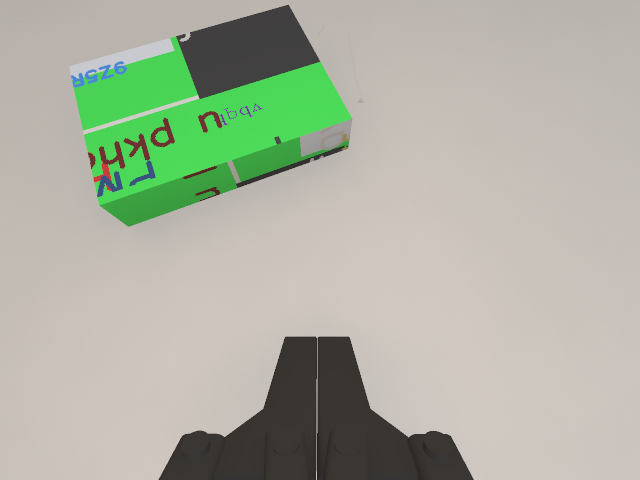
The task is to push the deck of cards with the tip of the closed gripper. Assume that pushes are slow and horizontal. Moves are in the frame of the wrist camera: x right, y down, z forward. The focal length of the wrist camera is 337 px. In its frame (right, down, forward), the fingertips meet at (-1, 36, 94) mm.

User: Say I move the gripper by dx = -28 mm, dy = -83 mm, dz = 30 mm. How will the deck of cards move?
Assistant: It slides, and turns counterclockwise by about 10° (seen from above).

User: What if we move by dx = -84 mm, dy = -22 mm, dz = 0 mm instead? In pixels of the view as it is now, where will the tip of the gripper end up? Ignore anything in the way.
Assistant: (15, 289)

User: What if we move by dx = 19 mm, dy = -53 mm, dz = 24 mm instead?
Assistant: (372, 193)
